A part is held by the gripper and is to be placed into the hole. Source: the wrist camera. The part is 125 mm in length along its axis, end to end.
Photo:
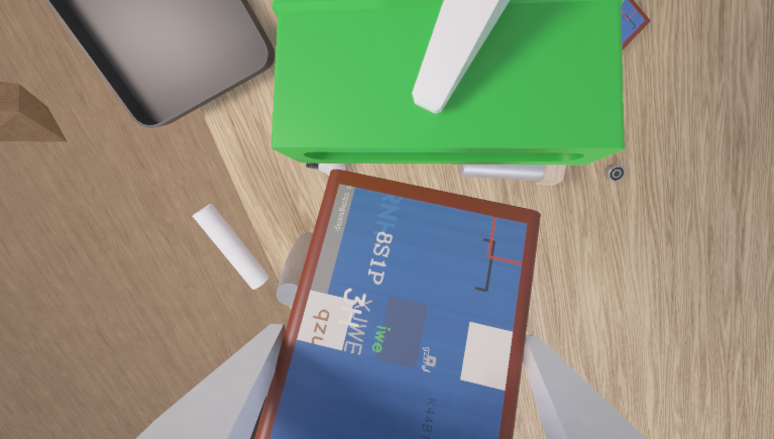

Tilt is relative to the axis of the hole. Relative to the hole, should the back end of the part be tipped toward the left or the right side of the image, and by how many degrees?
Toward the right side, 10 degrees

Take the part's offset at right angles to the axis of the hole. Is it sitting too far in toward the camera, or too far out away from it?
Too far out away from it

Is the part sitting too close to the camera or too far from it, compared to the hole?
Too far

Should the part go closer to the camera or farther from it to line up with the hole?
Closer

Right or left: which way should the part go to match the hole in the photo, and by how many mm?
Right, 1.3 mm

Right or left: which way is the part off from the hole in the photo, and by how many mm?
Left, 1.3 mm

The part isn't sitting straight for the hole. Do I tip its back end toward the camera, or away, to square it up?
Away

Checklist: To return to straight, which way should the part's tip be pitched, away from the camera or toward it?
The tip should be pitched 11° toward the camera.
